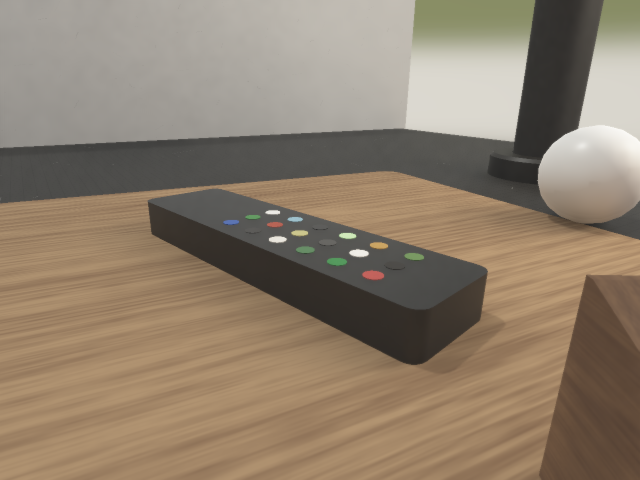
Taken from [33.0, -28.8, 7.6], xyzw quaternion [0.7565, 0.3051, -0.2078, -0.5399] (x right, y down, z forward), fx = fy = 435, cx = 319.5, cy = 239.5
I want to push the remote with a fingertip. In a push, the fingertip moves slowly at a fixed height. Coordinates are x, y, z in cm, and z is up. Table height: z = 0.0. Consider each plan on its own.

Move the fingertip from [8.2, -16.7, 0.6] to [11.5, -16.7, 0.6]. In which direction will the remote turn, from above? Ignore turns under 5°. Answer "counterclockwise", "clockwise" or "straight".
straight

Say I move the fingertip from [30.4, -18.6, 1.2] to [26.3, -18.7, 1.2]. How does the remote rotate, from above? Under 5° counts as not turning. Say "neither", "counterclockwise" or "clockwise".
neither

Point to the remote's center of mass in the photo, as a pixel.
[281, 246]

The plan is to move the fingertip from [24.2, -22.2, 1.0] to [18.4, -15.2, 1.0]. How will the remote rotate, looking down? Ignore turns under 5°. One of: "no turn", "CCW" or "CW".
CCW

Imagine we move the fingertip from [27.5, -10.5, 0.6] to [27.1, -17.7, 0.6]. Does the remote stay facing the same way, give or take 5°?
No

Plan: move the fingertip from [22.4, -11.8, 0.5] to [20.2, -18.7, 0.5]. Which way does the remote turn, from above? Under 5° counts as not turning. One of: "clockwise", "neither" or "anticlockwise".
clockwise

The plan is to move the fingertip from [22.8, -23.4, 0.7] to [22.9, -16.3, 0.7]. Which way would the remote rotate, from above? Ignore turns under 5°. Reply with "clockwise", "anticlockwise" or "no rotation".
anticlockwise

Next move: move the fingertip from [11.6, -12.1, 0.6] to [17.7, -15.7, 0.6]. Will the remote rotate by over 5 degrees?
Yes.

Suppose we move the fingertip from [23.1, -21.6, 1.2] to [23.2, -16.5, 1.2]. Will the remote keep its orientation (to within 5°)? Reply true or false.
false

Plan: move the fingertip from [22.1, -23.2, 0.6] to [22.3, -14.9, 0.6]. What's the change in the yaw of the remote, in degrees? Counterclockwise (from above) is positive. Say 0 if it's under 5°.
28

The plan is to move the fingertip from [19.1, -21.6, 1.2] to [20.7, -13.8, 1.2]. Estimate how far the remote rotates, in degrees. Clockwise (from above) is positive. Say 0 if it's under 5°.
-33
